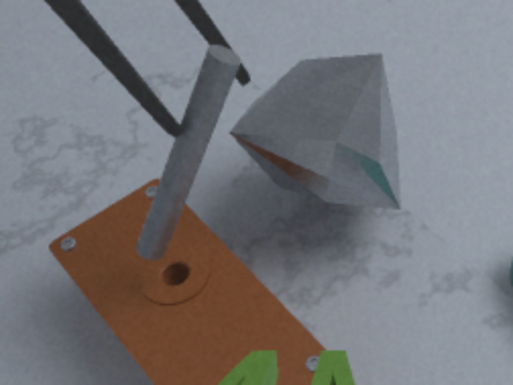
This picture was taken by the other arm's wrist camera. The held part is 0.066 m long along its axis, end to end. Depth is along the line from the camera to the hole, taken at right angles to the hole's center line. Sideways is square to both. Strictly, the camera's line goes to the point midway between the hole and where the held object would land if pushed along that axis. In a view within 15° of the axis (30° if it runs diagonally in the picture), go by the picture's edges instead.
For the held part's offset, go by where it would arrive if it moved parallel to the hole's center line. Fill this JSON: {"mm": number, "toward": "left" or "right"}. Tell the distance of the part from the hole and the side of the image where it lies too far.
{"mm": 2.7, "toward": "left"}

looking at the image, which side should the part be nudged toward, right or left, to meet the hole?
right

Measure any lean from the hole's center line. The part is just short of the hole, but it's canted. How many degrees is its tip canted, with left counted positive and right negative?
+34.3°

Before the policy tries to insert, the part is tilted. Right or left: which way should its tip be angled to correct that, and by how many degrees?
Right, 34.3 degrees

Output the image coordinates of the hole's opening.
(174, 273)

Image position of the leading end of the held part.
(150, 250)

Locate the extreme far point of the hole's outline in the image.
(169, 264)

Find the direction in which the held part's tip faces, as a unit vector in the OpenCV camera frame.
[-0.47, 0.71, 0.52]

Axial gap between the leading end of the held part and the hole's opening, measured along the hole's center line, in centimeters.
1.47 cm

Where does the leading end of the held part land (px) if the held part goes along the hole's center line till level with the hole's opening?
(166, 277)

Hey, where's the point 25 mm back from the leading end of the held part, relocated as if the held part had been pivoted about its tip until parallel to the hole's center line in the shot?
(118, 196)
